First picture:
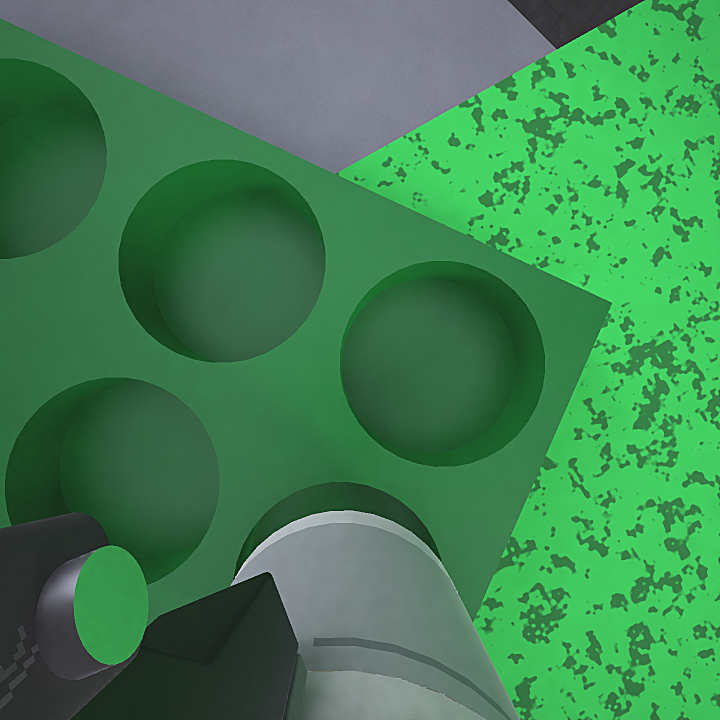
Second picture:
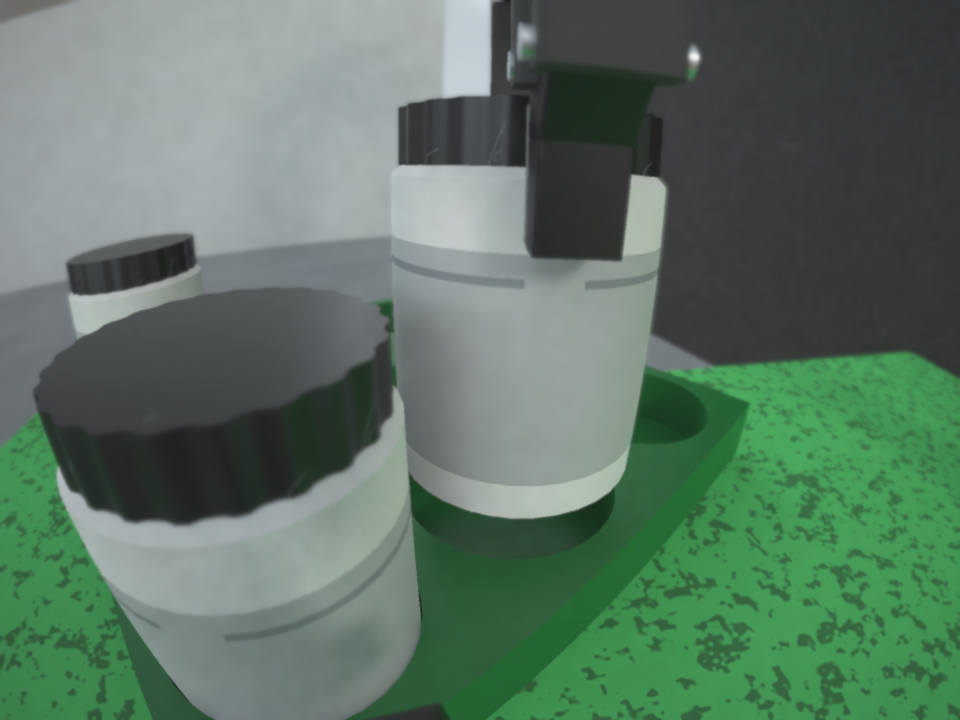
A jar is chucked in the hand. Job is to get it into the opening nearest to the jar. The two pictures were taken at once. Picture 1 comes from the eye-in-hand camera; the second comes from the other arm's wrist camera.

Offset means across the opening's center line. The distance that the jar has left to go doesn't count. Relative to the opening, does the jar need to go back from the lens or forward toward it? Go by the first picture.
Forward toward the lens, 2.5 mm.
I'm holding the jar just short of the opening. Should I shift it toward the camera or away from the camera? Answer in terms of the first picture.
I should shift it toward the camera.
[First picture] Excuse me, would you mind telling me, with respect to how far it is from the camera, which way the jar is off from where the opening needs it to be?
Too far from the camera
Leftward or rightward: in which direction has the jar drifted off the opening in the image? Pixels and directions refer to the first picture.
Rightward
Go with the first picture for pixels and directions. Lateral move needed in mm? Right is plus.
-1.4 mm
